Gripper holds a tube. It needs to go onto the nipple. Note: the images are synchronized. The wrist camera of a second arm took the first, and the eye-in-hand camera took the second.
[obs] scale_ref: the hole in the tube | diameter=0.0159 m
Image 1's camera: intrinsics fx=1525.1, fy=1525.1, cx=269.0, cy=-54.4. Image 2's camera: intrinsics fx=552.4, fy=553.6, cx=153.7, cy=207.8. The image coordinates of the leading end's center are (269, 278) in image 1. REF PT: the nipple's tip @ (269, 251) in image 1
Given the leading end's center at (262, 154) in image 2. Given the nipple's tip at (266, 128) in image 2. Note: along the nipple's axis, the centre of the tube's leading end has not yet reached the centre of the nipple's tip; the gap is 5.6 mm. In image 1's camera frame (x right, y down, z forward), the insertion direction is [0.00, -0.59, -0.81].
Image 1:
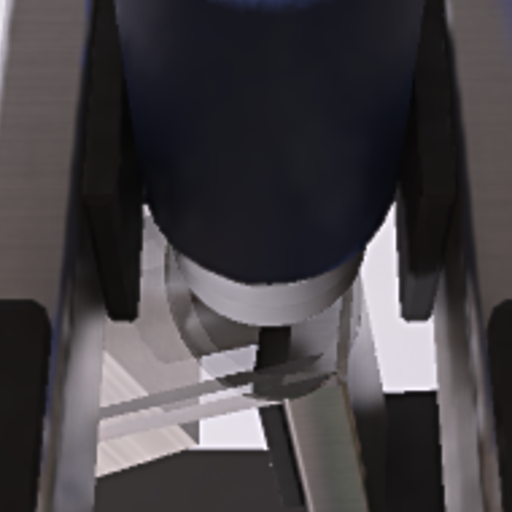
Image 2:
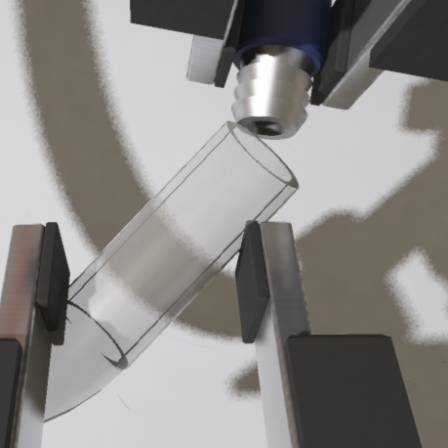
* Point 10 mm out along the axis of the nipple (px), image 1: (269, 301)
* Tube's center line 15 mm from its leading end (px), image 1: (180, 308)
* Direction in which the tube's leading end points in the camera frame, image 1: [0.54, -0.35, -0.77]
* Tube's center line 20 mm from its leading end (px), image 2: (193, 226)
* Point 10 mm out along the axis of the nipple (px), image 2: (259, 175)
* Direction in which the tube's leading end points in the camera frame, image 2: [0.69, -0.72, 0.00]
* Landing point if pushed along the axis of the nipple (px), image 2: (266, 128)
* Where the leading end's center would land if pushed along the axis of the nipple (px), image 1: (269, 249)

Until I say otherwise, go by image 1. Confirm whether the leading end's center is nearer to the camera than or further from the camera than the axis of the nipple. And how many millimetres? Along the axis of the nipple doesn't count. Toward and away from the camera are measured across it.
0 mm

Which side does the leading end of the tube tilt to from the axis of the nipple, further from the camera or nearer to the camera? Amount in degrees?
Nearer, 12°

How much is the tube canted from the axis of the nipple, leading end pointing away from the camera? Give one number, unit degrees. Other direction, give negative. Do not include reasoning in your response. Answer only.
-12

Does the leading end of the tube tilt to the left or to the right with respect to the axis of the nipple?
Right
